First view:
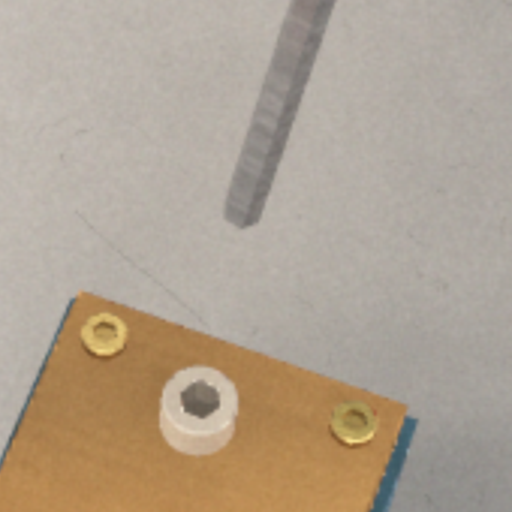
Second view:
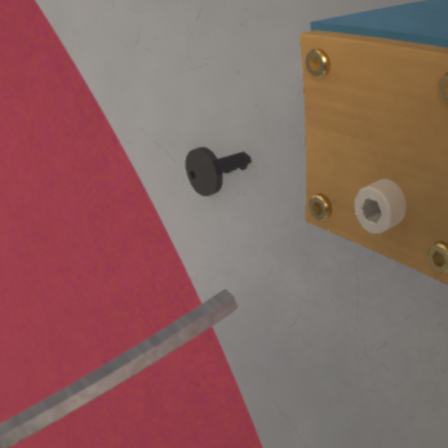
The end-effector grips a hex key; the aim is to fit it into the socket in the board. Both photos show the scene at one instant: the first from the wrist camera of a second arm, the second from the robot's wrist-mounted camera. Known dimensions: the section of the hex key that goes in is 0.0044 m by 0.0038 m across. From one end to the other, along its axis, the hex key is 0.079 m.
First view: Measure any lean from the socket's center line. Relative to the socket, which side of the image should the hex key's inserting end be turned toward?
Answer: Right
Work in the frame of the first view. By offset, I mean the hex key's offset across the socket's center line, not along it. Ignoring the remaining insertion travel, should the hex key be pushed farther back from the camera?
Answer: No.
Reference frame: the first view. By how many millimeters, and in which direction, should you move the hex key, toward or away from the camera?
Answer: 3.6 mm toward the camera
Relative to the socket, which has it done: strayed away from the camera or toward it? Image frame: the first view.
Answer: away
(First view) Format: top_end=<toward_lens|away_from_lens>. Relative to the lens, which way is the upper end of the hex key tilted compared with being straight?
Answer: top_end=away_from_lens
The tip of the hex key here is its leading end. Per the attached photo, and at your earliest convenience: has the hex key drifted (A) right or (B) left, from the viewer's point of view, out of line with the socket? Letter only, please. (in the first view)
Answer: A
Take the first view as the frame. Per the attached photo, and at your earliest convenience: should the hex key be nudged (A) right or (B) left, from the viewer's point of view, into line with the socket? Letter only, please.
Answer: B
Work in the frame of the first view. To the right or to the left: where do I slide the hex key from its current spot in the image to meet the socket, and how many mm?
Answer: To the left, 1.6 mm
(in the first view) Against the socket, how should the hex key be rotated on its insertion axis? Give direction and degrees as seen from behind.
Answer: Anticlockwise 10°
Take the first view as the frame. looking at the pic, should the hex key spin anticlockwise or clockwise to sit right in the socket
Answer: anticlockwise
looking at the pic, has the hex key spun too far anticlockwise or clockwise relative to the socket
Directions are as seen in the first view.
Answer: clockwise
